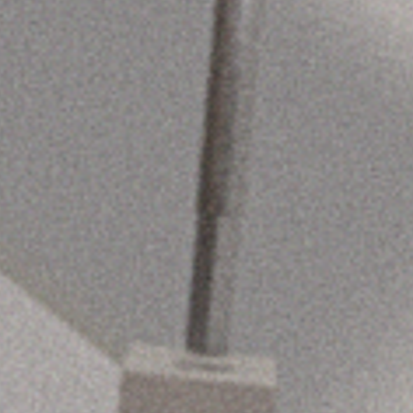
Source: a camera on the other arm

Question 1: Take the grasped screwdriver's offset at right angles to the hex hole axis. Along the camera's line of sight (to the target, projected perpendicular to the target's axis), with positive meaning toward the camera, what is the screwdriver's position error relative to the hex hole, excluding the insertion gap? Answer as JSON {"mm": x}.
{"mm": -4}
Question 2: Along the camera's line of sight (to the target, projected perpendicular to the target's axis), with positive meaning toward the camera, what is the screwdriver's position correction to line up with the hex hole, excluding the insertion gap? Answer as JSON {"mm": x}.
{"mm": 4}
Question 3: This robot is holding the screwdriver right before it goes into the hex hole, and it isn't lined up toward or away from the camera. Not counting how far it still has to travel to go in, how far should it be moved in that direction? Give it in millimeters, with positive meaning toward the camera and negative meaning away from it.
+4 mm
